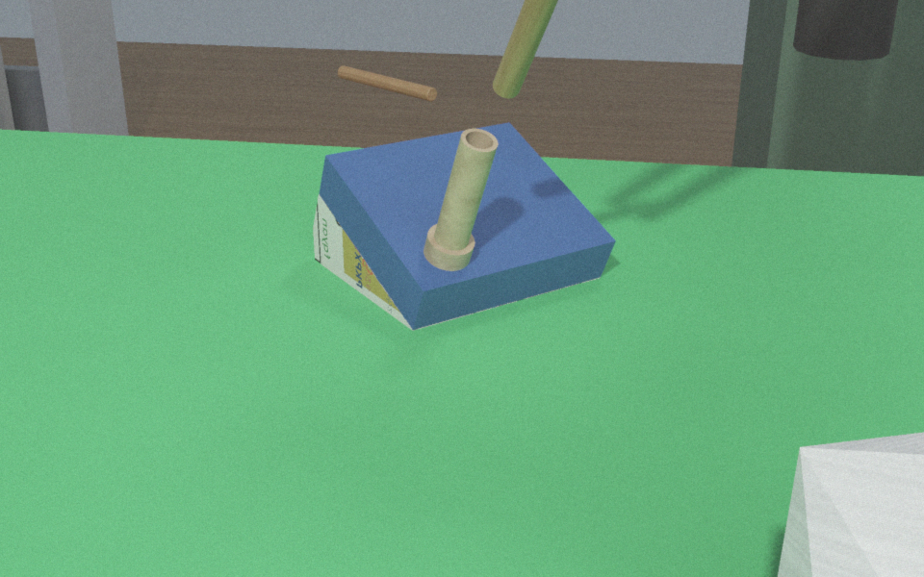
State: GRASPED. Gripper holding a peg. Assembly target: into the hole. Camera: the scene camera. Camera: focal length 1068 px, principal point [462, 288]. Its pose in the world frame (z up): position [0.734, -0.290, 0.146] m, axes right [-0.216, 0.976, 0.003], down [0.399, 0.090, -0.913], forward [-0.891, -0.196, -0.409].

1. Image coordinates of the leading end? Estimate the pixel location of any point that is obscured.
[505, 88]
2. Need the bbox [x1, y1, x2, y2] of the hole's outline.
[465, 131, 493, 148]
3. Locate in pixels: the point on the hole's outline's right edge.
[493, 144]
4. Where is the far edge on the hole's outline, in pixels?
[481, 132]
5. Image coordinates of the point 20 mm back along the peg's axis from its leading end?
[525, 39]
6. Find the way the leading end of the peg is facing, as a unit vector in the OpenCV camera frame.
[-0.22, 0.46, 0.86]
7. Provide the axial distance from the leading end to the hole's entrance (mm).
18.0 mm
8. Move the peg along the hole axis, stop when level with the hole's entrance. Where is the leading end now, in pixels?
[490, 141]
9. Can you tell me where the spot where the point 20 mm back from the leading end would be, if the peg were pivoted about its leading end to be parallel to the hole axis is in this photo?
[524, 23]
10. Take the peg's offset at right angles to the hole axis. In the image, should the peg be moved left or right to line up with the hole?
Left
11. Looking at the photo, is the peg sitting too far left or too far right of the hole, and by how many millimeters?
Too far right, 3.0 mm
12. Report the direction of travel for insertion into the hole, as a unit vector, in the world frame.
[-0.27, -0.28, -0.92]
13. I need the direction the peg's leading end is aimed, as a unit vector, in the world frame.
[-0.54, -0.34, -0.77]
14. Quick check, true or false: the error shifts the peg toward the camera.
False
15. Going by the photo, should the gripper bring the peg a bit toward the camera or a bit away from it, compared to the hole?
A bit toward the camera, 0.9 mm.
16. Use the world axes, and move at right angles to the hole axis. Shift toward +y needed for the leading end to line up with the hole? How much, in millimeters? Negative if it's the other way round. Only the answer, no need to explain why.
-2.8
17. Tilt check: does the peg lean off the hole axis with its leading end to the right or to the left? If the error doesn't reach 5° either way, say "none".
none
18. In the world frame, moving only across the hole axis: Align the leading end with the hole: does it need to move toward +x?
yes
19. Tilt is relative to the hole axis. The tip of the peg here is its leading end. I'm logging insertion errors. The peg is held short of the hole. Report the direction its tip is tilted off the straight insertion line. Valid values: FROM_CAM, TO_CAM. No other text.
FROM_CAM
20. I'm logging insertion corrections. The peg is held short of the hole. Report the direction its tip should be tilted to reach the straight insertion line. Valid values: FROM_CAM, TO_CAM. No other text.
TO_CAM
